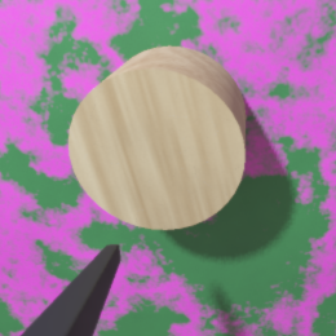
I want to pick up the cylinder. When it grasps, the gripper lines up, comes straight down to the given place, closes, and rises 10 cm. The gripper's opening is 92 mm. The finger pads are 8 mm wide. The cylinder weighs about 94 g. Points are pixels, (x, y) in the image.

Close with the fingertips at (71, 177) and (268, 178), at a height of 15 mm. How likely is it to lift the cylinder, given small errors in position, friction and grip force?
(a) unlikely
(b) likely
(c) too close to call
c
